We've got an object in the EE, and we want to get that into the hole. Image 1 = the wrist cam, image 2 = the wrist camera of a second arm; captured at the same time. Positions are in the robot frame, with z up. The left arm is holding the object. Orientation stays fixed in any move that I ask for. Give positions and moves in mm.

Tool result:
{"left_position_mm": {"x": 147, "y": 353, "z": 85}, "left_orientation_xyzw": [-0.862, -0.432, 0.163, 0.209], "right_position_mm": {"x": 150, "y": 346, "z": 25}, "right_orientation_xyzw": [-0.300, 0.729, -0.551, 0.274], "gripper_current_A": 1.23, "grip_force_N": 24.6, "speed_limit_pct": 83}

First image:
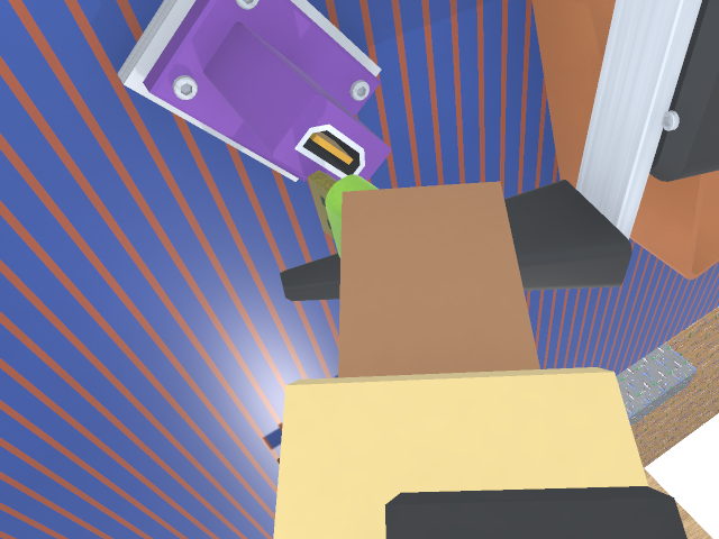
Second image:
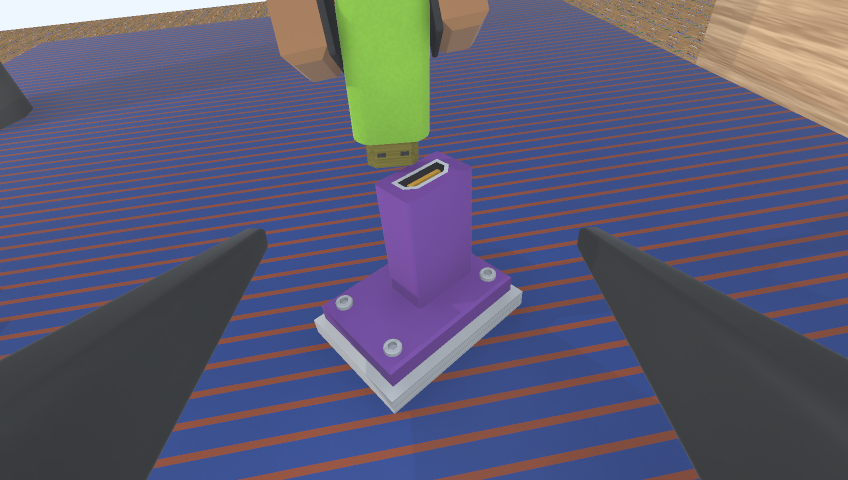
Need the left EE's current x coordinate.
147 mm
